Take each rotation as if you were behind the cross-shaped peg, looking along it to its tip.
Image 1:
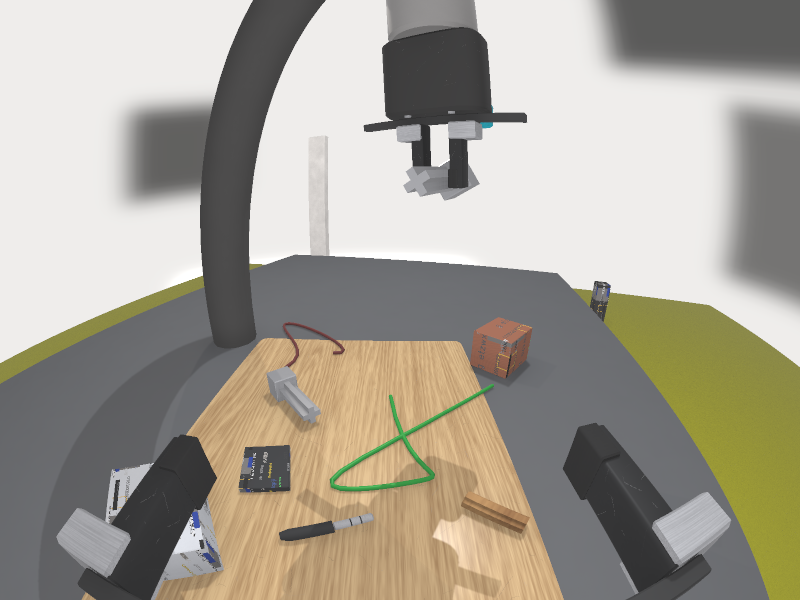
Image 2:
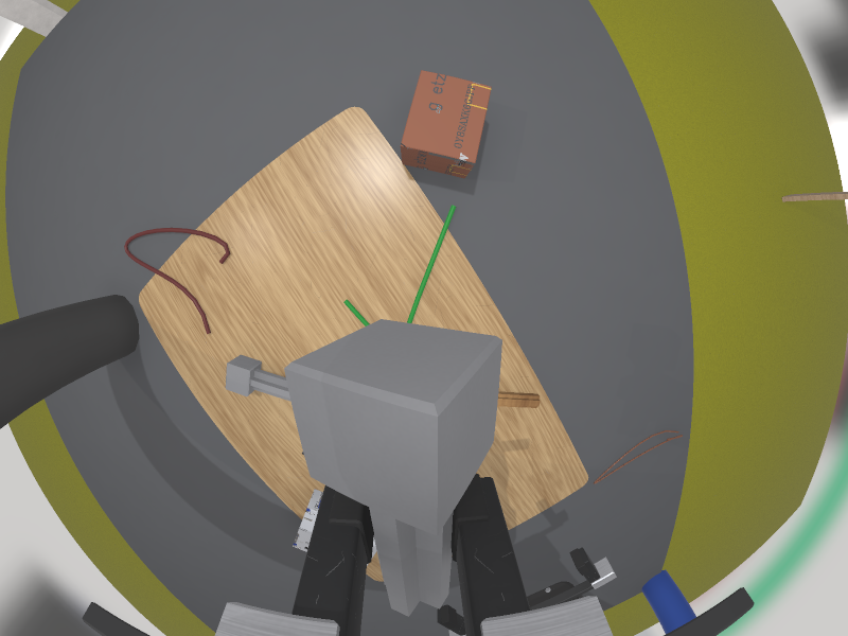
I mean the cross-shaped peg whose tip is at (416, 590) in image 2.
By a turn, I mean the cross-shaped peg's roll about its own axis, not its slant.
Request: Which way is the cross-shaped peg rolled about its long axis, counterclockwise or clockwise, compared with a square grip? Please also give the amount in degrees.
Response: 30 degrees clockwise
